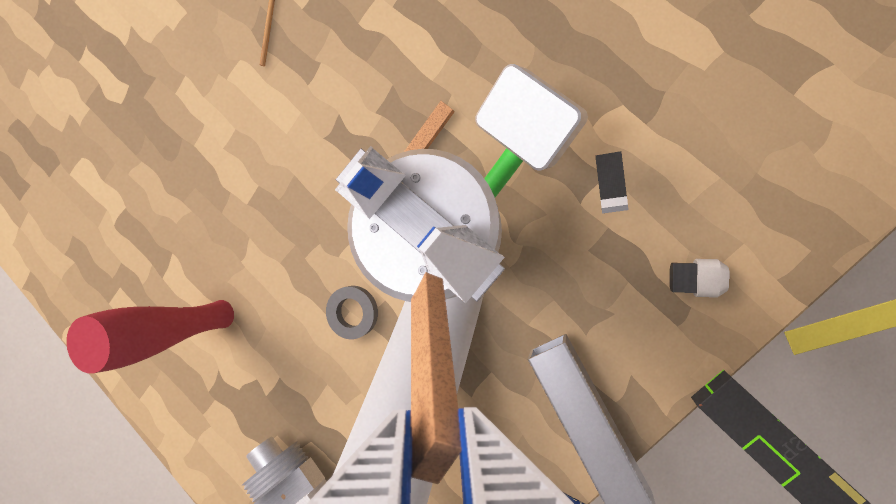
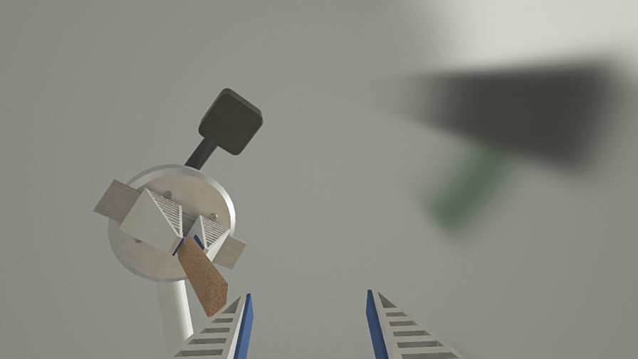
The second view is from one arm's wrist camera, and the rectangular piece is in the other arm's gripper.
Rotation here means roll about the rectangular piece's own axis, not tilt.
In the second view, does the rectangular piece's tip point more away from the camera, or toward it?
Toward
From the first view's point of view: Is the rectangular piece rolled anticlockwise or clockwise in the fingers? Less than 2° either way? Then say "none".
Clockwise
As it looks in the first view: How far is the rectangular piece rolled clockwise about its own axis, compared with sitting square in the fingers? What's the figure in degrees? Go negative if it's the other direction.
26
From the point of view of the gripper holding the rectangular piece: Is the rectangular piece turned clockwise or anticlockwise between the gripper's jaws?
Clockwise
